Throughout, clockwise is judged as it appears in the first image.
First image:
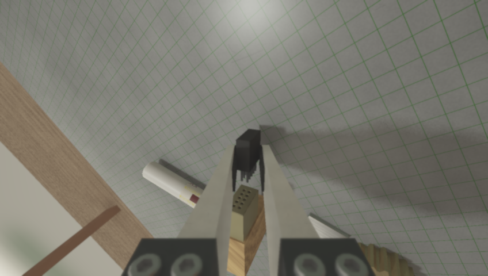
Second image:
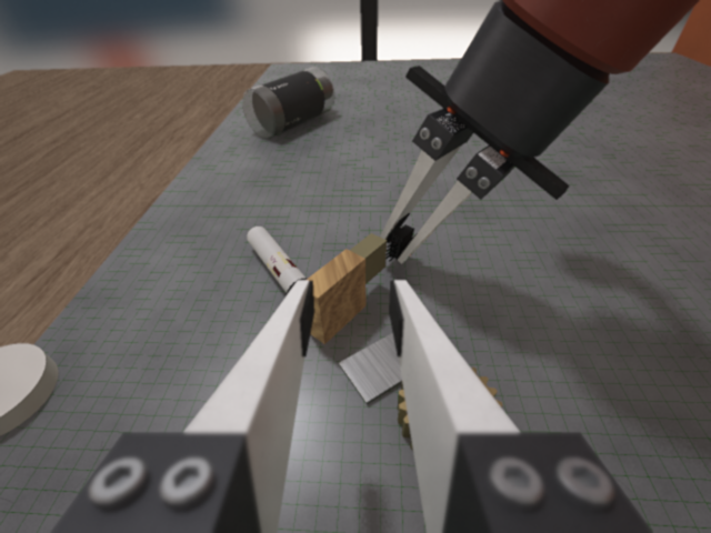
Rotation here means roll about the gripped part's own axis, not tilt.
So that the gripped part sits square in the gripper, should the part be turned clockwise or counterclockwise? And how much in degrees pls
Counterclockwise, 22°
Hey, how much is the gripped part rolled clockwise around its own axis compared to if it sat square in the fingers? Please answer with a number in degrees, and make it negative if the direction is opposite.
22
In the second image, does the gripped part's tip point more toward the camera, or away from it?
Toward
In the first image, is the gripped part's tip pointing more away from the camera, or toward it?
Away
